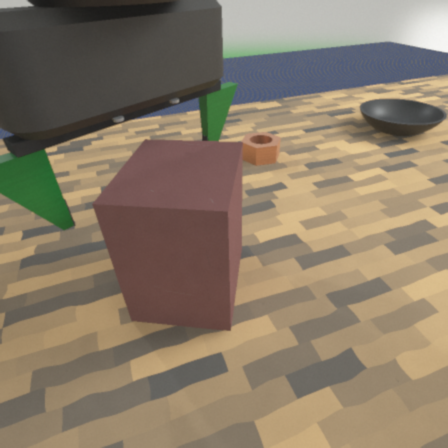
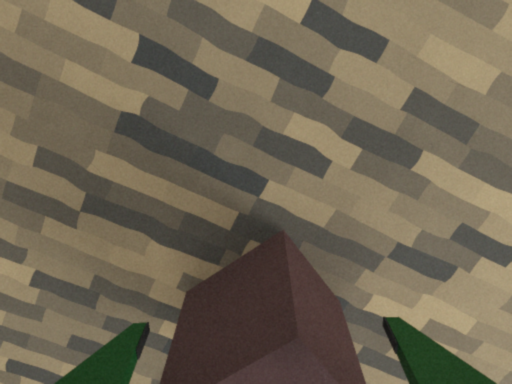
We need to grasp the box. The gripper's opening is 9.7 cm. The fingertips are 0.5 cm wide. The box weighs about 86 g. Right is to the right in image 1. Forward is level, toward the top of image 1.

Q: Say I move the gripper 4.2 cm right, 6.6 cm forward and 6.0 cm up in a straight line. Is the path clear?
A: Yes
